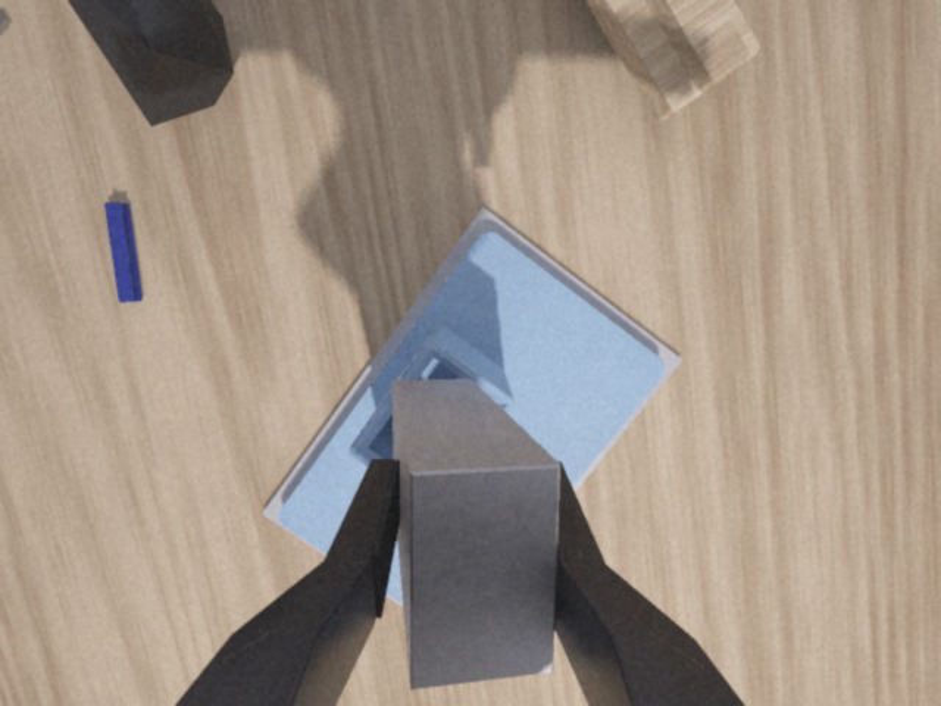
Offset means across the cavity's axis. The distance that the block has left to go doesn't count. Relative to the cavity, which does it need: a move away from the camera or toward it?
away
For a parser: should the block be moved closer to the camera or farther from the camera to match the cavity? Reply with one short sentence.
It should be moved farther from the camera.
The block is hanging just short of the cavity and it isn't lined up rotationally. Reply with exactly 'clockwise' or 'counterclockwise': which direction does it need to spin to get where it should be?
clockwise
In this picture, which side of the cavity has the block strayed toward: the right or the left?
It has strayed toward the right.
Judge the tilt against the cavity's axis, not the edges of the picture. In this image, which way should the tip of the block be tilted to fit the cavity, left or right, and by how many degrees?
Right, 9.4 degrees
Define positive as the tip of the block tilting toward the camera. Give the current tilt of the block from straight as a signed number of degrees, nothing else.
-4.2
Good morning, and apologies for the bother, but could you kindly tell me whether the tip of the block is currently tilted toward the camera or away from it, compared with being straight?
Away
